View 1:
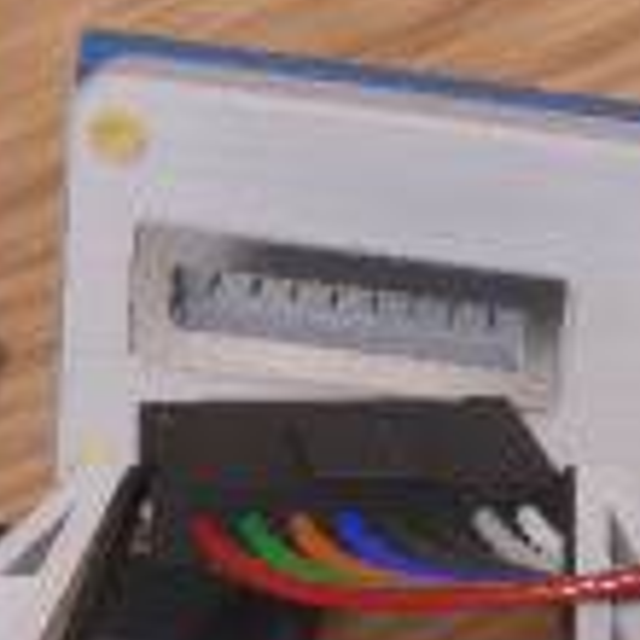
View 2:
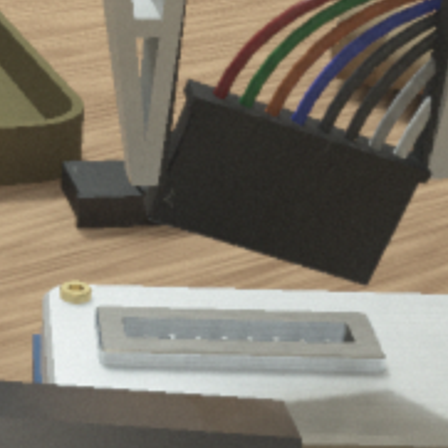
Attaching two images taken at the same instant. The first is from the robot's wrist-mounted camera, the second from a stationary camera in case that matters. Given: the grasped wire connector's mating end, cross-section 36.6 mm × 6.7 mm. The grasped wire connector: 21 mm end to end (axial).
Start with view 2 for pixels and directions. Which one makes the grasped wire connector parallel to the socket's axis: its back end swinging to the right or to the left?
left
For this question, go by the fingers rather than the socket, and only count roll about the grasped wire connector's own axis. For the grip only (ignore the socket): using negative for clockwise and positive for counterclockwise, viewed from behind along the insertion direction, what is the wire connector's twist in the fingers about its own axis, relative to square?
-6°
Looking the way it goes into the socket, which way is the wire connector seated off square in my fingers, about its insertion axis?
Clockwise
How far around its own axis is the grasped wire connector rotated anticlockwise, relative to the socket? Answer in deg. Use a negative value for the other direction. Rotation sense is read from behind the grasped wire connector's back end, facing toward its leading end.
2
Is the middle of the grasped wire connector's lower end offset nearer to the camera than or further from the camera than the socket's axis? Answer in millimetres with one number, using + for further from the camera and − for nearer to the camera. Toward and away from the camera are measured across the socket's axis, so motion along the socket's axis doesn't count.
-5.2
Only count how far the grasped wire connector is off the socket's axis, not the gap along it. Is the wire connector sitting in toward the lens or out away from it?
in
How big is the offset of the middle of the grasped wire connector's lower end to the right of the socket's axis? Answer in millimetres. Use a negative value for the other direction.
1.2
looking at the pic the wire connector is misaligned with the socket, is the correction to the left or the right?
to the left
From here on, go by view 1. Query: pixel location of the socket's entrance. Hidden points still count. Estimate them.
[348, 319]
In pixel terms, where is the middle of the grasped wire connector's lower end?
[326, 428]
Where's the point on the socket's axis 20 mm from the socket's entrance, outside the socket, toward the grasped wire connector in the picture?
[327, 385]
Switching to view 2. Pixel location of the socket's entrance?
[238, 330]
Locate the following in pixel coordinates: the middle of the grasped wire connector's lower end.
[255, 244]
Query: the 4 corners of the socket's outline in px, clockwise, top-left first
[122, 317], [347, 322], [356, 343], [125, 337]
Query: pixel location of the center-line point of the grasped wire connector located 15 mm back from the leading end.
[294, 159]
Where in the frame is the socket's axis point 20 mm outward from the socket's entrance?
[250, 216]
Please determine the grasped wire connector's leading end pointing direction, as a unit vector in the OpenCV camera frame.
[-0.34, 0.85, 0.41]
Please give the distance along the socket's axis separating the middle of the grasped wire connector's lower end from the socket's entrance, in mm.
17.7 mm
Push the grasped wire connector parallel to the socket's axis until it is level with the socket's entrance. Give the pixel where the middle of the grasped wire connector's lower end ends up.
[244, 346]
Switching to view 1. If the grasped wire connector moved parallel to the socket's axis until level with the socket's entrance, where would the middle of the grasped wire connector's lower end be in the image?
[345, 367]
